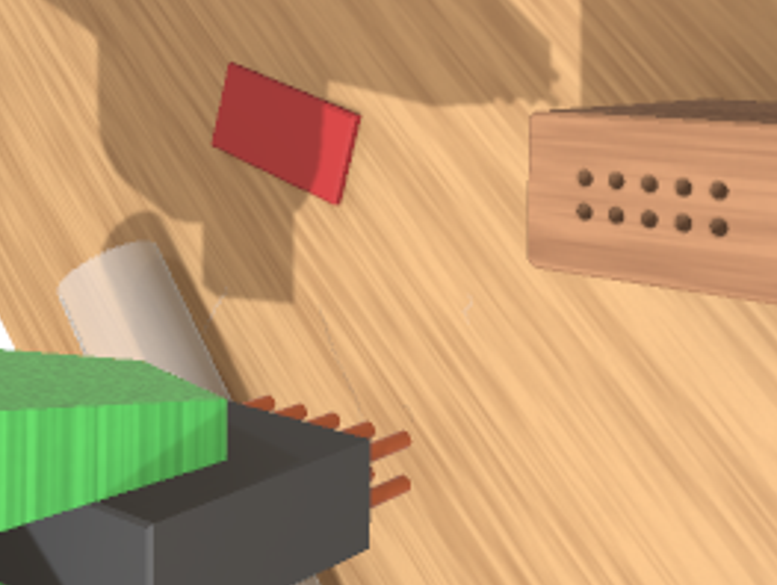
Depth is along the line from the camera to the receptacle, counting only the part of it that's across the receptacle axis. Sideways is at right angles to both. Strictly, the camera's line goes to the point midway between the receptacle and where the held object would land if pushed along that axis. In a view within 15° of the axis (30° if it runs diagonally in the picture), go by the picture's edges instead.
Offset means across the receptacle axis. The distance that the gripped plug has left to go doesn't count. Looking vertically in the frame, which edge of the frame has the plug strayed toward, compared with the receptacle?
The bottom edge
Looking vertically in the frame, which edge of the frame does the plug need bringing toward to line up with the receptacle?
The top edge
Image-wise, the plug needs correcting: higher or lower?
Higher
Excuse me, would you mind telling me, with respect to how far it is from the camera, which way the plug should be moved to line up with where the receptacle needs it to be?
Nearer the camera
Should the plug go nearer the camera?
Yes
